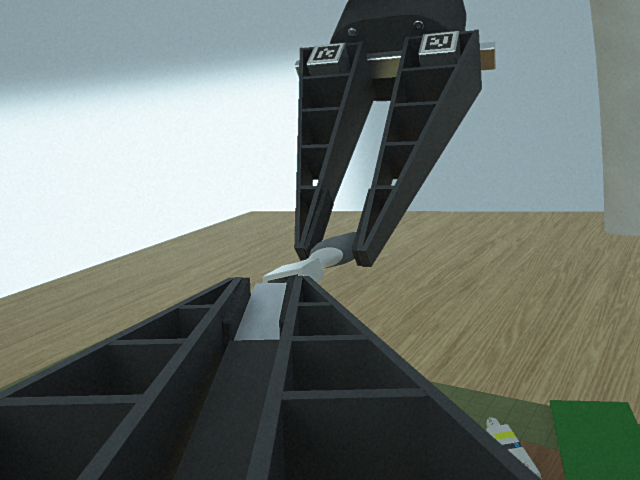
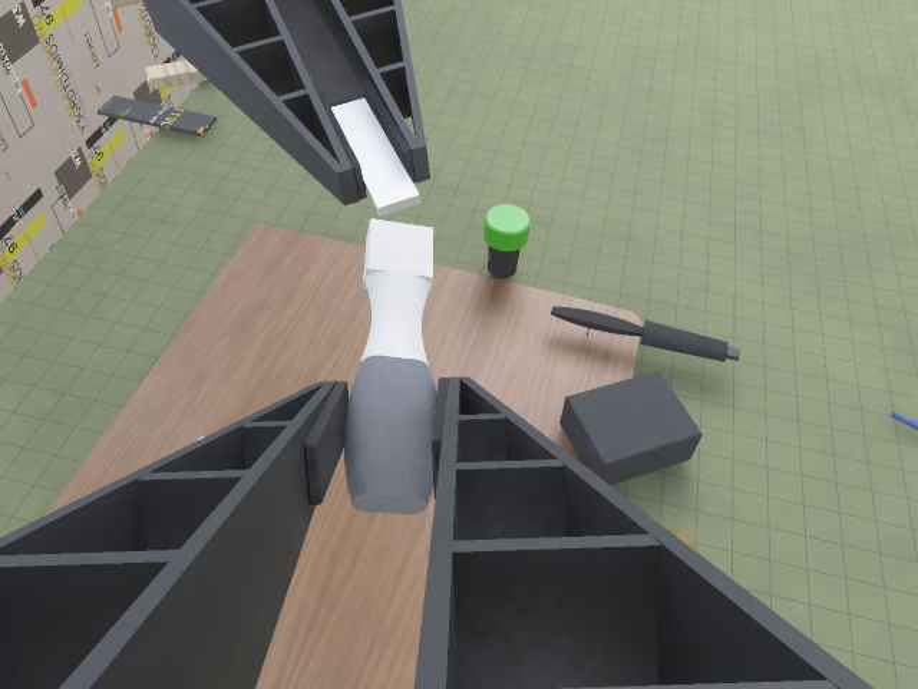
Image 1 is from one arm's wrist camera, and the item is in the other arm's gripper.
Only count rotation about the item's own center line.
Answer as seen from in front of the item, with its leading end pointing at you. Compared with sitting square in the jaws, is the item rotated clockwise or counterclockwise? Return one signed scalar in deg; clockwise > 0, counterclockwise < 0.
-14.9

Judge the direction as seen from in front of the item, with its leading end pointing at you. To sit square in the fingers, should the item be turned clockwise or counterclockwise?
clockwise

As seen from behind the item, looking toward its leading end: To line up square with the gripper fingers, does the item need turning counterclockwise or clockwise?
counterclockwise

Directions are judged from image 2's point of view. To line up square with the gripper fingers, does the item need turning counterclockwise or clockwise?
counterclockwise
